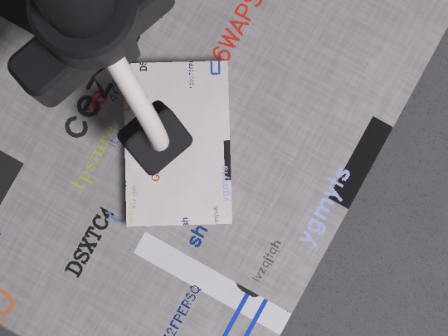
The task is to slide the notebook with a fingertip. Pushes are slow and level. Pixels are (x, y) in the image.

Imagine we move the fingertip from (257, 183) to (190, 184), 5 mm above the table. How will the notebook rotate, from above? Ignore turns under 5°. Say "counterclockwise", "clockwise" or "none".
clockwise

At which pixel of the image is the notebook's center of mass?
(177, 143)
